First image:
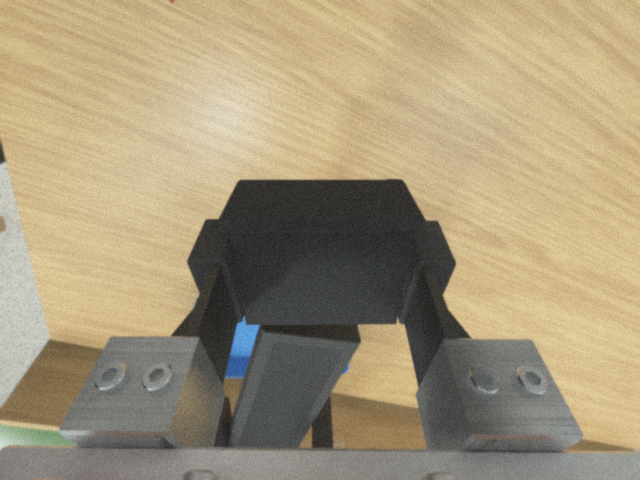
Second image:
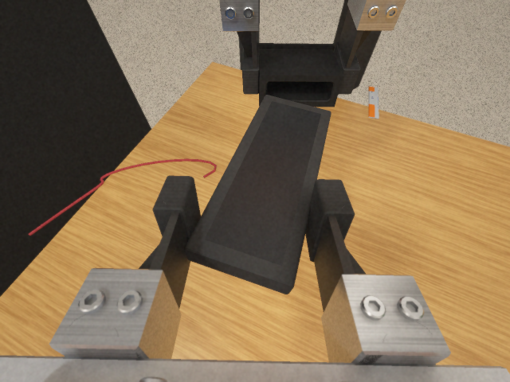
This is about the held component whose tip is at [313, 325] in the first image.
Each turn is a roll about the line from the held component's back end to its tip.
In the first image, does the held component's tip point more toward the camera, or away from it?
toward

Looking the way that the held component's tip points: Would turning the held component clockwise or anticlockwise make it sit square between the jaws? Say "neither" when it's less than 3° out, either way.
anticlockwise

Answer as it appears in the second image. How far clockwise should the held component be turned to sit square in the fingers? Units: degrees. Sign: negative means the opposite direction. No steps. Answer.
-4

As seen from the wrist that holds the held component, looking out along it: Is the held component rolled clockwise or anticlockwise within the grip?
clockwise

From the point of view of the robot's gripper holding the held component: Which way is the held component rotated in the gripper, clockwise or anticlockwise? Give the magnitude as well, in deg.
clockwise, 4°
